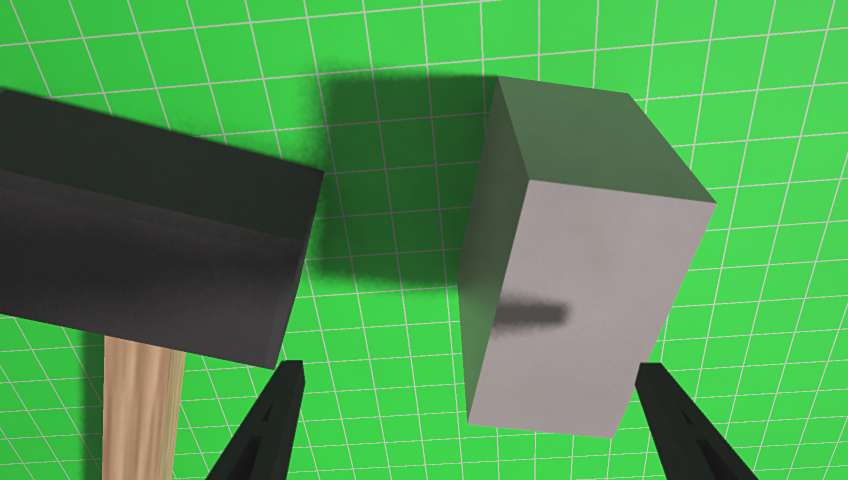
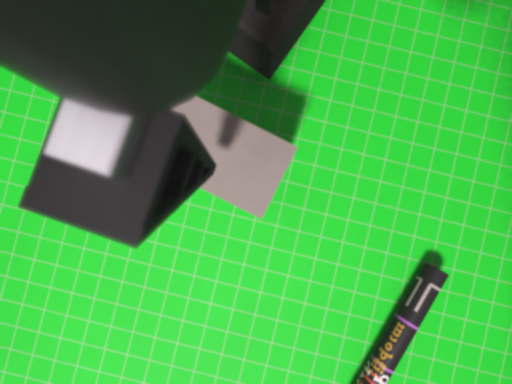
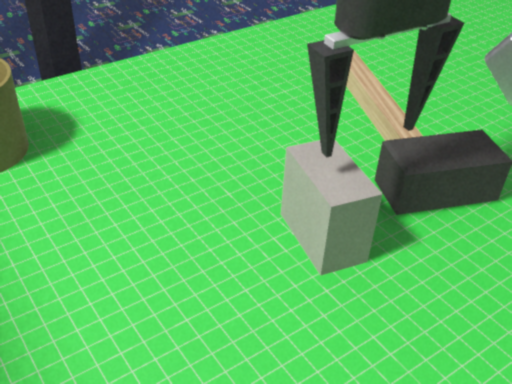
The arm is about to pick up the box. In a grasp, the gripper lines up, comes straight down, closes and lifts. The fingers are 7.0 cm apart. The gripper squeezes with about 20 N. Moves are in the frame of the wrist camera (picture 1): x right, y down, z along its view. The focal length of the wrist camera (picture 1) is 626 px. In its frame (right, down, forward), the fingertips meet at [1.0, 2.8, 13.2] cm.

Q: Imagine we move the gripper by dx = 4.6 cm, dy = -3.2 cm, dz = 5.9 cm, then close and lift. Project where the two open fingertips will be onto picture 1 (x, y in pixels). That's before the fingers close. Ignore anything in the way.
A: [492, 225] and [721, 226]

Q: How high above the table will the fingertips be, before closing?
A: 2.1 cm

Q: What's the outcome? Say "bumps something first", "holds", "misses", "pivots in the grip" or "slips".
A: bumps something first

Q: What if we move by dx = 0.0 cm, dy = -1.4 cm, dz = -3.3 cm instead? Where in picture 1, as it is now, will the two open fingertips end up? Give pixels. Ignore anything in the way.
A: [264, 325] and [708, 328]

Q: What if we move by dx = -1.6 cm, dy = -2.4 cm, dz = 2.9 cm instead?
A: [262, 255] and [535, 256]
